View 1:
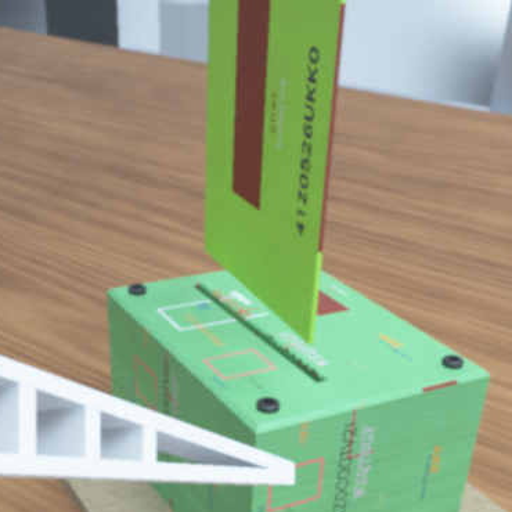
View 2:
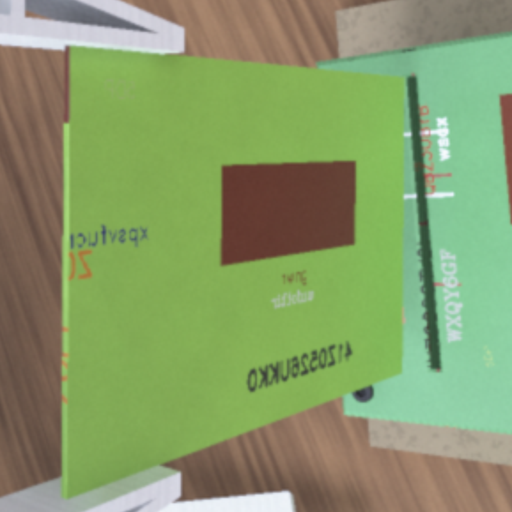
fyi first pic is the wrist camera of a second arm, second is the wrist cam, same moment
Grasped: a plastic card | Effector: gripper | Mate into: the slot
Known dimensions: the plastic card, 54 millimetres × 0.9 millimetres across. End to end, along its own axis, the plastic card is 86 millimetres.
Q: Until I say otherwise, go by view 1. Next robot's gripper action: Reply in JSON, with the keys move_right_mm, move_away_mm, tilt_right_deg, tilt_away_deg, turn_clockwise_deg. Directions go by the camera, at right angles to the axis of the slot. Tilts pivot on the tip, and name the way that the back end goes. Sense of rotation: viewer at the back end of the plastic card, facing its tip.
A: {"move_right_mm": 0.2, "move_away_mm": 0.3, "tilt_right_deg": 0, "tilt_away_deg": 0, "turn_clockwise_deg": -5}
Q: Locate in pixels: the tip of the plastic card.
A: (253, 293)
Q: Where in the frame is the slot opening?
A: (252, 326)
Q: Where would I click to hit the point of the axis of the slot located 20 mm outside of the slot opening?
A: (256, 234)
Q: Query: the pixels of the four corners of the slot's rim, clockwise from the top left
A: (192, 284), (200, 282), (325, 378), (316, 380)
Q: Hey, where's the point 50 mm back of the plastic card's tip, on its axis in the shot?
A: (266, 22)
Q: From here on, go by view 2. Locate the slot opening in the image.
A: (422, 221)
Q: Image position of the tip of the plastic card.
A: (401, 224)
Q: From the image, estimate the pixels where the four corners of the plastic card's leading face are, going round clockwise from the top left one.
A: (400, 84), (404, 84), (403, 365), (398, 364)
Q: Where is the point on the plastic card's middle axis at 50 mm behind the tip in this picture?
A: (241, 247)
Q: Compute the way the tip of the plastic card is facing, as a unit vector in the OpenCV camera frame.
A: [0.68, 0.01, 0.73]
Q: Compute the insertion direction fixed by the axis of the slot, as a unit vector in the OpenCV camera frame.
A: [0.68, 0.01, 0.73]
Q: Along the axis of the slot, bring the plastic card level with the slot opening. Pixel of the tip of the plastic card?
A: (420, 222)
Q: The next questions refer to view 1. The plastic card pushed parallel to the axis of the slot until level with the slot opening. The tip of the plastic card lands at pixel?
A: (251, 327)
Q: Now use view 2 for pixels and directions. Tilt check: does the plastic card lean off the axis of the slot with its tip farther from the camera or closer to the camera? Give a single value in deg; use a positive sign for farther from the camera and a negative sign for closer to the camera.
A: 0
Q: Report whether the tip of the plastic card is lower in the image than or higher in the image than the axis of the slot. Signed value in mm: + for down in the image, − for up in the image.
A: 0
